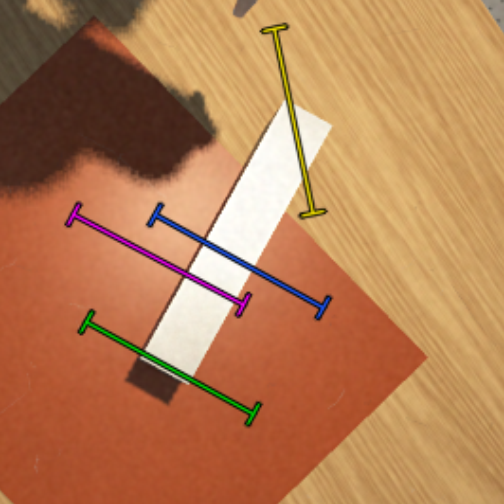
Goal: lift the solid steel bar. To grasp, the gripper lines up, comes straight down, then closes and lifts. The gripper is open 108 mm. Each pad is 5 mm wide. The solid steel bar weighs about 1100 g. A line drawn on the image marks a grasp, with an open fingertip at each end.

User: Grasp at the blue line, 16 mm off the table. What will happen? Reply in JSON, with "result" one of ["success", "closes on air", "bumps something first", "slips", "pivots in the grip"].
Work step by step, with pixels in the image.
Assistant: Open fingertips: (155, 214) and (323, 307)
Way in: clear.
The fingers overlap it by 14 mm from their tips.
Width at the pads: 28 mm
Once gripped, the pads press on it head-on.
Weight: about 1100 g
Center of mass: (228, 248), 5 mm horizontally from the middle of where it's gripped
The pads can hold that.
Answer: {"result": "success"}
